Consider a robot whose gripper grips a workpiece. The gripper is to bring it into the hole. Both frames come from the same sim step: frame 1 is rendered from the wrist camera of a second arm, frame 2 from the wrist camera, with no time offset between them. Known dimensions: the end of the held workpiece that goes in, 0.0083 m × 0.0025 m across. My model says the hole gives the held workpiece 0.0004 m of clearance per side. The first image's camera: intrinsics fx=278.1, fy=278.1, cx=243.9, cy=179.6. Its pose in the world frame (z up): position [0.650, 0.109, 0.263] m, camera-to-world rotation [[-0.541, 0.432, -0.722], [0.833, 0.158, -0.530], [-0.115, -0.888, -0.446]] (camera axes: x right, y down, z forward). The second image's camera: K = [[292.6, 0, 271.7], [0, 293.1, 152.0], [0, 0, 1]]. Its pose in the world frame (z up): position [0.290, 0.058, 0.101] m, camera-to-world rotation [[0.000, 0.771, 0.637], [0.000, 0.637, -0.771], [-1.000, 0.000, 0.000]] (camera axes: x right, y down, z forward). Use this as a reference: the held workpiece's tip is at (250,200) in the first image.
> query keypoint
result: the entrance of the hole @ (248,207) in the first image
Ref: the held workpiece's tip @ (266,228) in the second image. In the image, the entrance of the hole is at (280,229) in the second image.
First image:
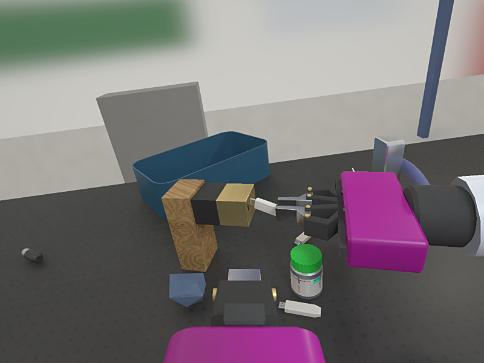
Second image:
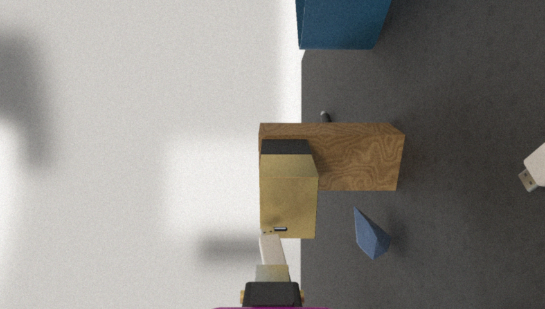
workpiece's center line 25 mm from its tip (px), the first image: (270,208)
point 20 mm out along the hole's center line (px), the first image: (265,208)
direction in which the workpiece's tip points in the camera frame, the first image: [-0.88, -0.29, 0.38]
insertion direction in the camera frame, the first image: [-0.96, -0.01, 0.27]
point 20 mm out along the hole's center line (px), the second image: (280,252)
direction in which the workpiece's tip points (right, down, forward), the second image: [-0.19, -0.57, 0.80]
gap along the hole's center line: 2.7 mm
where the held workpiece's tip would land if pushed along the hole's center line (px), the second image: (266,226)
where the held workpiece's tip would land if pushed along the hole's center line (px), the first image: (247,200)
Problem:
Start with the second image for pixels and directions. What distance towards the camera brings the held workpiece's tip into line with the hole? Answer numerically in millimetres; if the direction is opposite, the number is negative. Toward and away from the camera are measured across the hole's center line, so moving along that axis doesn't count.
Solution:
-2.1
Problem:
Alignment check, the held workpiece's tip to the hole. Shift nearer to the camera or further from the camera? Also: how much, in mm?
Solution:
further, 2.1 mm
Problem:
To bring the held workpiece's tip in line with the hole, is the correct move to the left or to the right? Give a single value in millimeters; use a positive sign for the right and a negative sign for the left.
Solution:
+7.8
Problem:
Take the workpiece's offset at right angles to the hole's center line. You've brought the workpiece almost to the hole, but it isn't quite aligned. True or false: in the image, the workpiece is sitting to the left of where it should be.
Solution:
True
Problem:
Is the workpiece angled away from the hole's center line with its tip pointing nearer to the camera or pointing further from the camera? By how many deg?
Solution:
nearer, 14°
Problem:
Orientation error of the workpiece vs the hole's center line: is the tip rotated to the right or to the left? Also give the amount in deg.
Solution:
left, 11°
